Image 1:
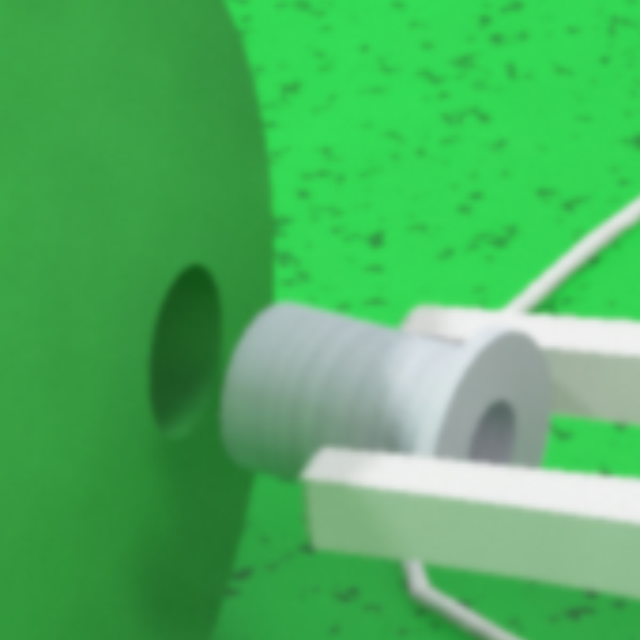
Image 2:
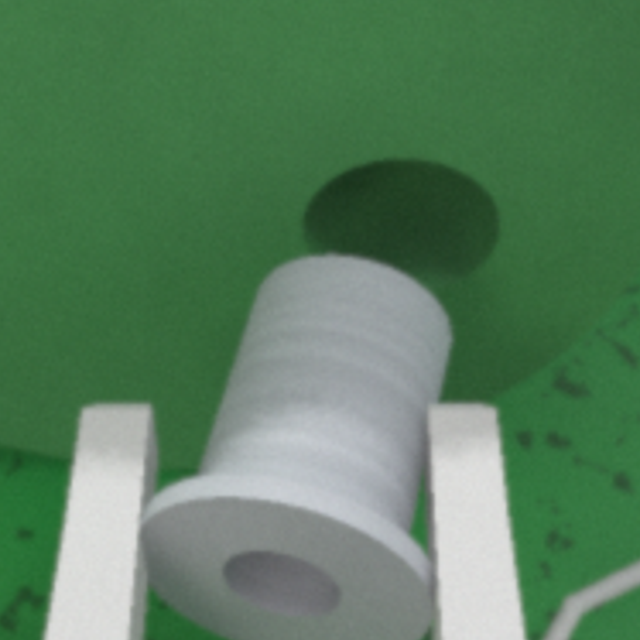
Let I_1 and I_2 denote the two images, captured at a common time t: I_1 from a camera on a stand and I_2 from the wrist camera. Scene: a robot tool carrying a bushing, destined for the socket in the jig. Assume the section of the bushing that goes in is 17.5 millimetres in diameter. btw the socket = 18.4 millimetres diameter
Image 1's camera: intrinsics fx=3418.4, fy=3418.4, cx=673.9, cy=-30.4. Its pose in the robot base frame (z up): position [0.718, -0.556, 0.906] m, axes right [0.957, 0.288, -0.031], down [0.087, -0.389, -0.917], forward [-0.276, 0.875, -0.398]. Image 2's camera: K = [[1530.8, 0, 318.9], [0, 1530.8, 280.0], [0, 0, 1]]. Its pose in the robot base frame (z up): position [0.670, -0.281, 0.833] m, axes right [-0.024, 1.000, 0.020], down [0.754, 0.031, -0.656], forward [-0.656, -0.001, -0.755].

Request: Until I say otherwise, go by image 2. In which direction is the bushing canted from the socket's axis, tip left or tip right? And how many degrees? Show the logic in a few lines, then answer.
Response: Tip at [352, 323]
20 mm back along its center line: [300, 514]
If it were straight, that would be at [350, 518]
The difference has a component of 49.6 px left
At about 12.59 px/mm, that's 49.6 / 12.59 = 3.9 mm
Its rear end leans asin(3.9 / 20) = 11° that way, so its tip points right
Answer: right, 11°
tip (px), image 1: [270, 385]
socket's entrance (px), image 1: [186, 351]
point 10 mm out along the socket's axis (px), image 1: [274, 362]
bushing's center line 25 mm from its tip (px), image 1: [479, 442]
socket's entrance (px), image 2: [401, 229]
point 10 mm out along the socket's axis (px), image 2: [402, 312]
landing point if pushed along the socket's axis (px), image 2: [353, 228]
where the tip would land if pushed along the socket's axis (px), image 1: [168, 372]
